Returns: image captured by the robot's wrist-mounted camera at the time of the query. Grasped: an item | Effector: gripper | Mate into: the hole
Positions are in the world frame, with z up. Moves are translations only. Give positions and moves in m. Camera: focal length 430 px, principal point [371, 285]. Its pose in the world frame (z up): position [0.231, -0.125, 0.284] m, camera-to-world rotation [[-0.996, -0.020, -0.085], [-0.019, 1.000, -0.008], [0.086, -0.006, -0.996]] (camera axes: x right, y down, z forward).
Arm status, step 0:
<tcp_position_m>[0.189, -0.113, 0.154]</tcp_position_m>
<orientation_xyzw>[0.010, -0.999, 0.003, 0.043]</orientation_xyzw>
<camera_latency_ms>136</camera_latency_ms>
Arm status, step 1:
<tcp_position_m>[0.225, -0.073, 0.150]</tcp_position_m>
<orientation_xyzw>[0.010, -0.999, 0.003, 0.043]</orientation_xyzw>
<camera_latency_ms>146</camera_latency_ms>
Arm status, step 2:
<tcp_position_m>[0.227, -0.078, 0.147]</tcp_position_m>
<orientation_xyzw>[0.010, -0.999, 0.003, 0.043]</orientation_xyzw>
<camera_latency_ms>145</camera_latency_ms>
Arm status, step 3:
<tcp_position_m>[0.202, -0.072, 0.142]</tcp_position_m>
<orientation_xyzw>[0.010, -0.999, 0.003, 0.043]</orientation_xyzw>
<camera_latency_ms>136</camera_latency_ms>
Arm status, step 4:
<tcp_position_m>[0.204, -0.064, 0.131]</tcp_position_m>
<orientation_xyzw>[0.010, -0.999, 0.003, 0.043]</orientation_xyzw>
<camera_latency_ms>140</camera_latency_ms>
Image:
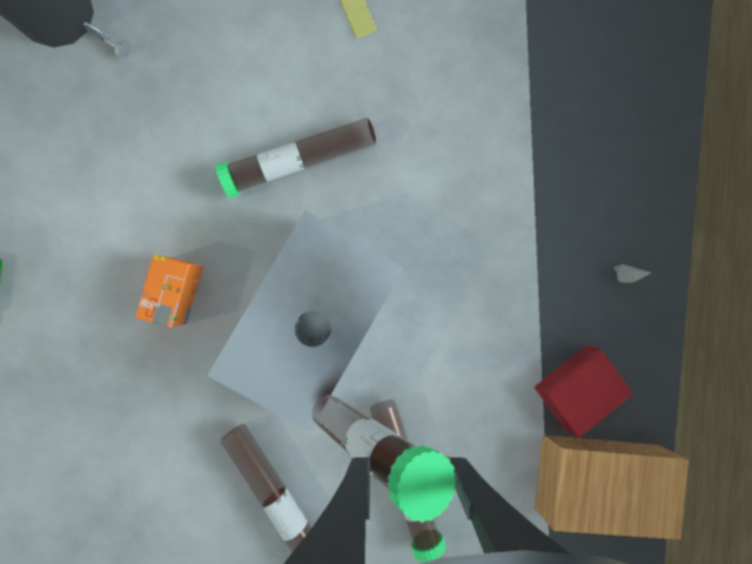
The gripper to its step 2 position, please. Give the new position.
[0.227, -0.078, 0.147]

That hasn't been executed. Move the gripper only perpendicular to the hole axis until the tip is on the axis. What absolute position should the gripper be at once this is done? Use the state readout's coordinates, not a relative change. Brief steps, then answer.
Now at [0.204, -0.064, 0.131]
Move by [0.009, -0.042, 0.000]
x: 0.204 + 0.009 = 0.213
y: -0.064 - 0.042 = -0.106
z: 0.131 + 0.000 = 0.131
So: [0.213, -0.106, 0.131]

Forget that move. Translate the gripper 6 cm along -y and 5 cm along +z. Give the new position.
[0.204, -0.124, 0.181]
